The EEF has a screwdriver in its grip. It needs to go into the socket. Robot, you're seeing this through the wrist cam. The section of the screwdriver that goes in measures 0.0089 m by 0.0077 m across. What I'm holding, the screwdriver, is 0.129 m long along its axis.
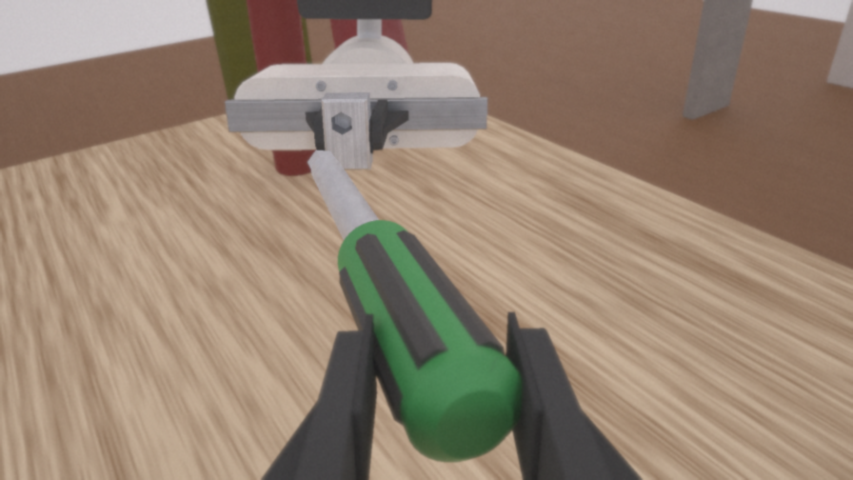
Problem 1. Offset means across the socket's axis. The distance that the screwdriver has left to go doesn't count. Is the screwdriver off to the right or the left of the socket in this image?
The right
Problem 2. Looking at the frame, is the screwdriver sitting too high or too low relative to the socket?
Too high
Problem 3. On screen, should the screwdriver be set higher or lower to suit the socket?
lower
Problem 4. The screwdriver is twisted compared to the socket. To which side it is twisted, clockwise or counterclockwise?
Counterclockwise
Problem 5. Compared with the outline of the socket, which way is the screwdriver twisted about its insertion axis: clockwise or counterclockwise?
It's twisted counterclockwise.
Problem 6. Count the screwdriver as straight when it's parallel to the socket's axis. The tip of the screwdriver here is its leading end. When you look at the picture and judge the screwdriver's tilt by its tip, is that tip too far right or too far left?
The tip is too far left.
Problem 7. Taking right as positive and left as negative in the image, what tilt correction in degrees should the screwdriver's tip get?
16°
